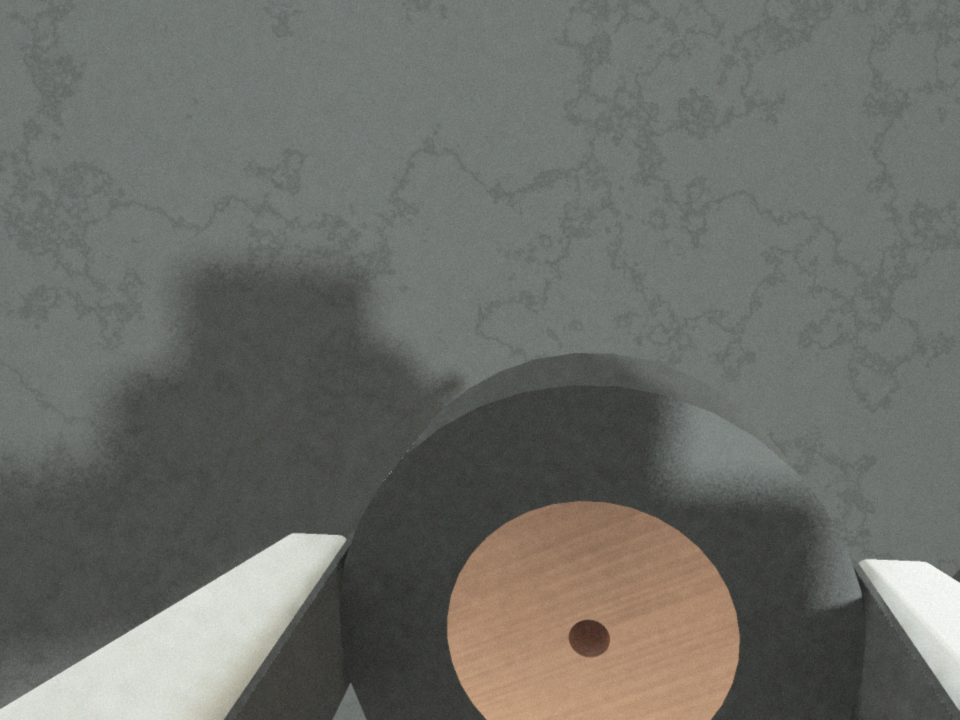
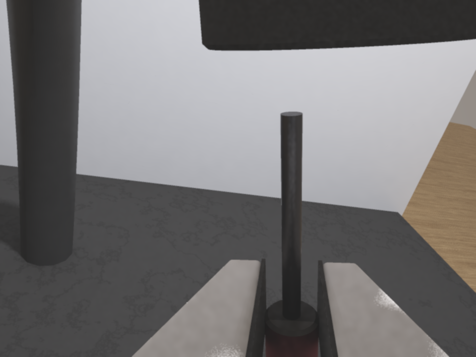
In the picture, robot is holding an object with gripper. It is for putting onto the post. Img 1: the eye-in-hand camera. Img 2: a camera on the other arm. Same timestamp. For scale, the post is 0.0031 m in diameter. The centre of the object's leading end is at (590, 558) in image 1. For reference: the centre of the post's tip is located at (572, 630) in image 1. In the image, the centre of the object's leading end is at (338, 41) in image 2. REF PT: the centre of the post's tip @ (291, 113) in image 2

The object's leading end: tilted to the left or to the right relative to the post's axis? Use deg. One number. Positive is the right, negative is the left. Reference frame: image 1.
0

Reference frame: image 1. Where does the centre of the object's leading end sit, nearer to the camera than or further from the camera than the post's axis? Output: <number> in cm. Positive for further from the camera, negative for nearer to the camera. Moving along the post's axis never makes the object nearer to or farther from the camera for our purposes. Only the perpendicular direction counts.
-1.3
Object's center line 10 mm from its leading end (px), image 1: (589, 606)
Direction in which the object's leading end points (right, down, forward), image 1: [0.15, -0.18, 0.97]
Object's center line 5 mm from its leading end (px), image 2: (339, 6)
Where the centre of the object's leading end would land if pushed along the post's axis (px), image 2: (335, 99)
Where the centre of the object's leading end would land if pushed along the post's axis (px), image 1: (590, 524)

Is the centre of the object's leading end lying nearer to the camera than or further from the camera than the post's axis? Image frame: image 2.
Further

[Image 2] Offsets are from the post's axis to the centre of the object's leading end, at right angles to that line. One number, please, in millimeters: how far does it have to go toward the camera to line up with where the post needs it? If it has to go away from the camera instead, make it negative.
+11 mm
